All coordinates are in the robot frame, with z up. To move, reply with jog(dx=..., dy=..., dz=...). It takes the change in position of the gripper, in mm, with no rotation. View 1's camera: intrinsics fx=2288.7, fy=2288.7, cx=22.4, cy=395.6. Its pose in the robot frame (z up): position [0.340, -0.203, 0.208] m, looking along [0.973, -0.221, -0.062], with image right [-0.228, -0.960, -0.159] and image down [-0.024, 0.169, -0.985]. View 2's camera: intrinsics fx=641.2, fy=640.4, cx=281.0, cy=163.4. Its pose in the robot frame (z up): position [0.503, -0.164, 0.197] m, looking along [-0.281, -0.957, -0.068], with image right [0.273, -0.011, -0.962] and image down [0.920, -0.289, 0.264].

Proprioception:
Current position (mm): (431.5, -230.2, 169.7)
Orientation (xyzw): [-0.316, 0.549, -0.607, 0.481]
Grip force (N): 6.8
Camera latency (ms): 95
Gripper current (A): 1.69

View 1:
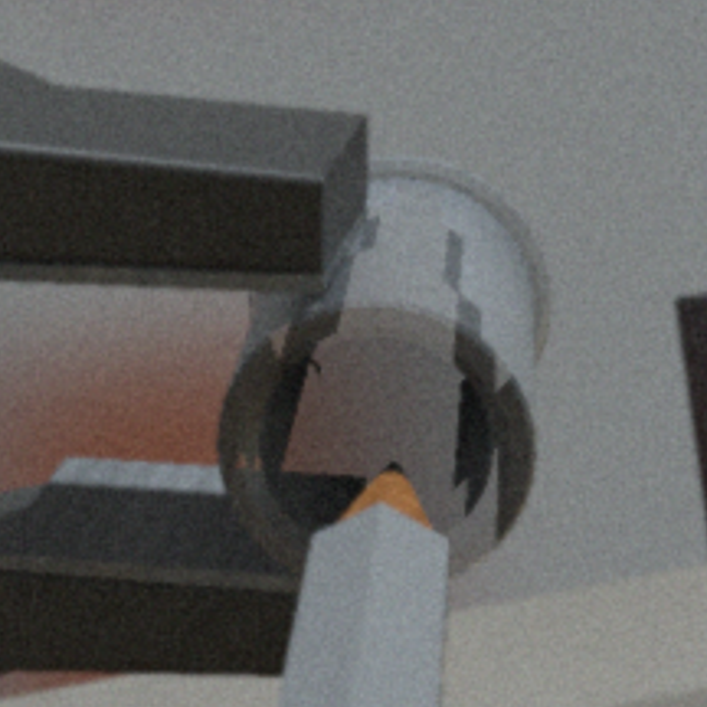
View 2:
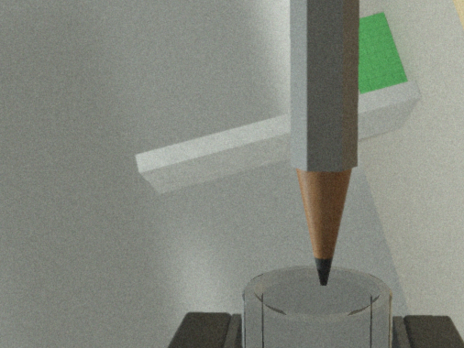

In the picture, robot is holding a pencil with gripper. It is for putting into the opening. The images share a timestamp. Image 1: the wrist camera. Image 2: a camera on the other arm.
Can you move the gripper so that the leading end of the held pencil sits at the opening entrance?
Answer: jog(dx=0.4, dy=1.2, dz=1.3)

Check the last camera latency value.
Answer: 95 ms

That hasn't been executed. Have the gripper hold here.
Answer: jog(dx=0.0, dy=0.0, dz=0.0)
